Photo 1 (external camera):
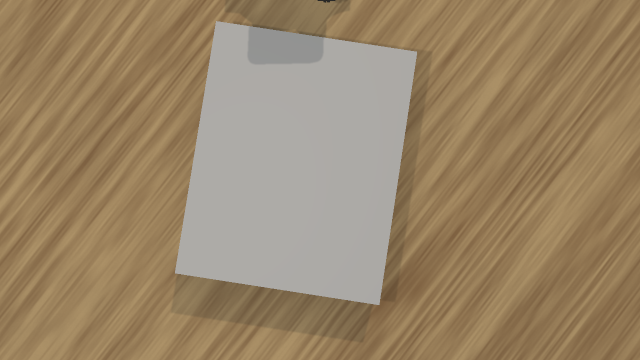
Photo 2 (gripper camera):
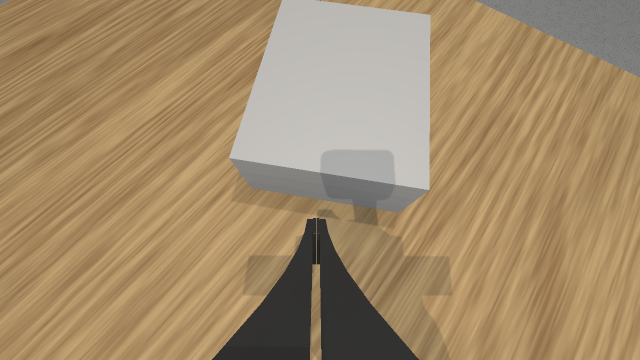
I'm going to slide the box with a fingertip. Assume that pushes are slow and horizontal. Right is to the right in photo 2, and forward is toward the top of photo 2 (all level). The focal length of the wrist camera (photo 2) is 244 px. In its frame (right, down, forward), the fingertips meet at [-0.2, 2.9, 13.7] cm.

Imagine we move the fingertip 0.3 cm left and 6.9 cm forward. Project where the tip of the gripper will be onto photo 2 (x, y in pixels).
[312, 126]

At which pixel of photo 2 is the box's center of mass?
[340, 102]

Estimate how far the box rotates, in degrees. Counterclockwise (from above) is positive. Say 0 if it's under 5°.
-10

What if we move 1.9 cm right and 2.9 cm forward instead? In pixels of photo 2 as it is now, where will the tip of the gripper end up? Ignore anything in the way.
[348, 183]

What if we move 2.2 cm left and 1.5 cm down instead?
[281, 235]

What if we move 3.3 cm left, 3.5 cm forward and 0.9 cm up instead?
[259, 167]

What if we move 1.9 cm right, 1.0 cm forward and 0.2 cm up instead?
[350, 213]
